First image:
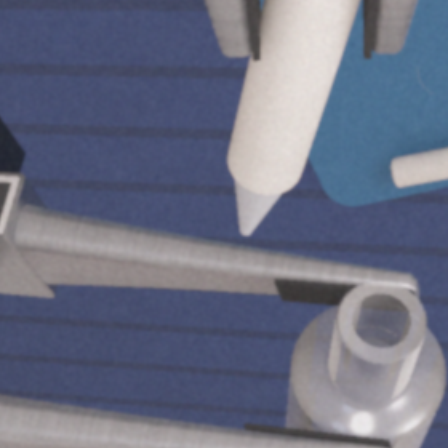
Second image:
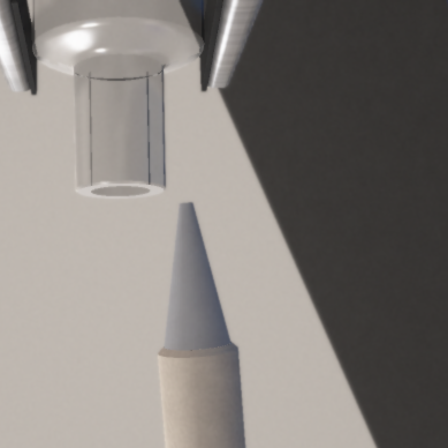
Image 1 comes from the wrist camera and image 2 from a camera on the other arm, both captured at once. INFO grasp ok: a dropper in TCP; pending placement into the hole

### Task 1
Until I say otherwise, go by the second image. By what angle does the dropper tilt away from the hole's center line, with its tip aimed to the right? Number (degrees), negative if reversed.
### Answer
-4
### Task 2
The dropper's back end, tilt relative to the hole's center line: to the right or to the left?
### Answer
right
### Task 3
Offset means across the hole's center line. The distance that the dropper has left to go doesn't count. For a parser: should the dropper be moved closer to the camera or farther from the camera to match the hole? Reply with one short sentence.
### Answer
It should be moved farther from the camera.
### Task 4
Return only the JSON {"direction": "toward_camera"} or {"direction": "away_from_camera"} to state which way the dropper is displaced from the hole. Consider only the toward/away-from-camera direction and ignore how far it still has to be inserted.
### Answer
{"direction": "toward_camera"}
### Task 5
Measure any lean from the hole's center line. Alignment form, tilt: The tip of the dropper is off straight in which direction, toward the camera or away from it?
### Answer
The tip is off straight by 8° toward the camera.
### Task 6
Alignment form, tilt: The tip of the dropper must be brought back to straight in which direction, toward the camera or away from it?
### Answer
The tip must be brought back 8° away from the camera.
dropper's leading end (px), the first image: (245, 230)
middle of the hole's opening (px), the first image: (381, 320)
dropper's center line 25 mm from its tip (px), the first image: (266, 158)
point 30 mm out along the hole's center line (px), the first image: (399, 251)
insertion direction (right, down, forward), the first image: [-0.01, 0.35, 0.94]
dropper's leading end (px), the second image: (186, 202)
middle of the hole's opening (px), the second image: (120, 191)
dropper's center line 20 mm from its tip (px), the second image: (195, 326)
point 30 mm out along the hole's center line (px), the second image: (123, 345)
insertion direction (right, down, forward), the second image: [-0.02, -1.00, 0.03]
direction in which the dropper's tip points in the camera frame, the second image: [-0.09, -0.99, -0.11]
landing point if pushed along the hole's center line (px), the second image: (185, 158)
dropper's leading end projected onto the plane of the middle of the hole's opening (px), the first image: (245, 247)
